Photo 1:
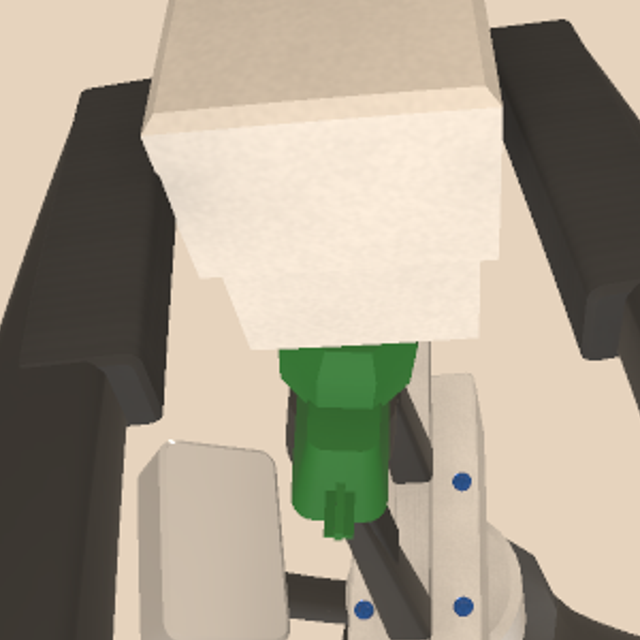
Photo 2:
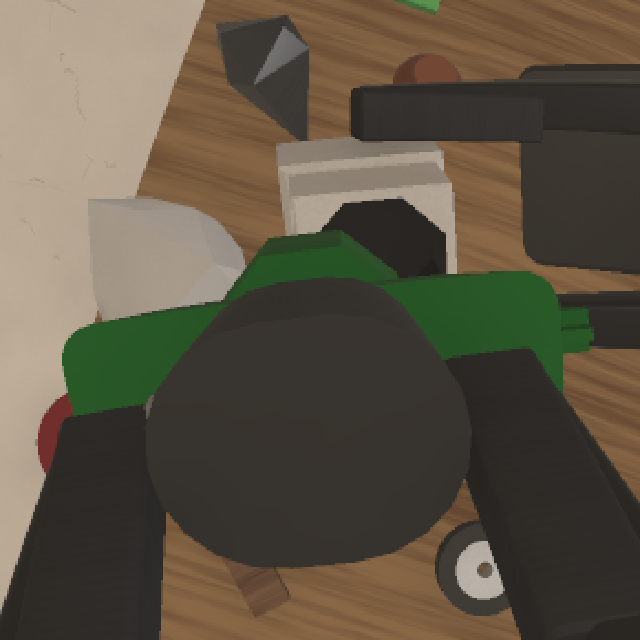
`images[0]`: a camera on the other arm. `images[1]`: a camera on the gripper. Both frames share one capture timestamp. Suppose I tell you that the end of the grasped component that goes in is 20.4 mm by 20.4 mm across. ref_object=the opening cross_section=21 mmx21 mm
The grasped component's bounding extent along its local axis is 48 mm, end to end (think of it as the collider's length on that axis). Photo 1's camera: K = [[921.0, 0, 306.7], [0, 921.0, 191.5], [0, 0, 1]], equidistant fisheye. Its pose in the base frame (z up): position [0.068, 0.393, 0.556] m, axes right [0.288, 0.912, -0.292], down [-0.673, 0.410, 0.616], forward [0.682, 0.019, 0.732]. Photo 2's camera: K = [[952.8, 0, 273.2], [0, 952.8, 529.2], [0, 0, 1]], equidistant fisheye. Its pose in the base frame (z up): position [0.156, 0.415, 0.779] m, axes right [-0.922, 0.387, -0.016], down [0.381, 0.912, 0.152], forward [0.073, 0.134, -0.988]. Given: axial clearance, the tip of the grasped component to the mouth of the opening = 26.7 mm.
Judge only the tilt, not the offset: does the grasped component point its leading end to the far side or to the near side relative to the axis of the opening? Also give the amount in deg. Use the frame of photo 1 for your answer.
Near side, 4°
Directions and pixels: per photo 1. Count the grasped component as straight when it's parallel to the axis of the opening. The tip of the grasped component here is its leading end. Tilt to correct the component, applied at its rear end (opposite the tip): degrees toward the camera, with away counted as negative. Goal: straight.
4°
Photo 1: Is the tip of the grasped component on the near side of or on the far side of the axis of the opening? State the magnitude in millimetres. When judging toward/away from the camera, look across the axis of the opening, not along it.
Far side, 11 mm
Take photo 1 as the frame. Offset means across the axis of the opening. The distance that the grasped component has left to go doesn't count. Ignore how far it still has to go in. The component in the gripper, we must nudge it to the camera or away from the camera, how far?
To the camera, 11 mm.
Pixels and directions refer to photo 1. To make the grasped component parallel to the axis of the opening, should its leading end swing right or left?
Left
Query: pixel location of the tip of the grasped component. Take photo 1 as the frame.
[349, 303]
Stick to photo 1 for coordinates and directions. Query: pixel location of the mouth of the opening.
[363, 253]
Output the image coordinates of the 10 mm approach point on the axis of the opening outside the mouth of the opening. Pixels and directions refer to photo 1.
[371, 300]
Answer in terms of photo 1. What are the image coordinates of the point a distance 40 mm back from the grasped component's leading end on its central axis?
[341, 410]
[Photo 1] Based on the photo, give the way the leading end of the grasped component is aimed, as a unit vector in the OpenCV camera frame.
[0.00, -0.59, -0.81]
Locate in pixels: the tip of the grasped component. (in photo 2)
[316, 308]
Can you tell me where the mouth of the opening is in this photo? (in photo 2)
[378, 266]
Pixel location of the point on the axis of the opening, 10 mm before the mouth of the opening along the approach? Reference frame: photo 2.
[386, 288]
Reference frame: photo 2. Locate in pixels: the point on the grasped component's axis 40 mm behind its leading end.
[309, 413]
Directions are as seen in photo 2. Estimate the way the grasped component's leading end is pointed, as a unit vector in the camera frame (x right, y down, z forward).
[0.06, -0.44, 0.90]
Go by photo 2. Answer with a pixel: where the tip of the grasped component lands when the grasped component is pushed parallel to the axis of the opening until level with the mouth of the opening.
[306, 245]
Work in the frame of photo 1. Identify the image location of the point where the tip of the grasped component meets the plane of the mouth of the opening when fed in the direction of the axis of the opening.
[326, 184]
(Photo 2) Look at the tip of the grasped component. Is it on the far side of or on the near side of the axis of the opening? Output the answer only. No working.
Near side
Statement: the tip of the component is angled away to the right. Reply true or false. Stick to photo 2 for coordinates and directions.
true
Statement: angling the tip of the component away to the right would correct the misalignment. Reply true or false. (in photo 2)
false
